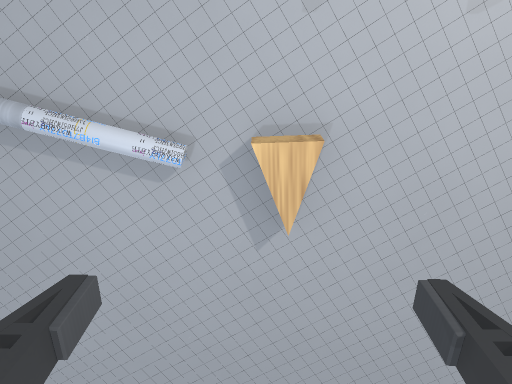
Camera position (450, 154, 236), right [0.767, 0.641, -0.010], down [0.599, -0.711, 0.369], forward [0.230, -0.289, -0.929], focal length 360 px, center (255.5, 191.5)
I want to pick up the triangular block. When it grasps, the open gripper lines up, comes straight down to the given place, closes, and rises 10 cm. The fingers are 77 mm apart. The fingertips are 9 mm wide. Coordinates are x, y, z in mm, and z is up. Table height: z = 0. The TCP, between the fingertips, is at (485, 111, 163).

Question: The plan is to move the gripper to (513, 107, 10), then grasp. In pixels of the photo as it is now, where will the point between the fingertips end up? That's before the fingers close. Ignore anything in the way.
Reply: (287, 172)

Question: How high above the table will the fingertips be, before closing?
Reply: 10 mm

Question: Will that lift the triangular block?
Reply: Yes

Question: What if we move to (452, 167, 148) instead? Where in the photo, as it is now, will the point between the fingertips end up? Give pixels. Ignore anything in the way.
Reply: (306, 5)
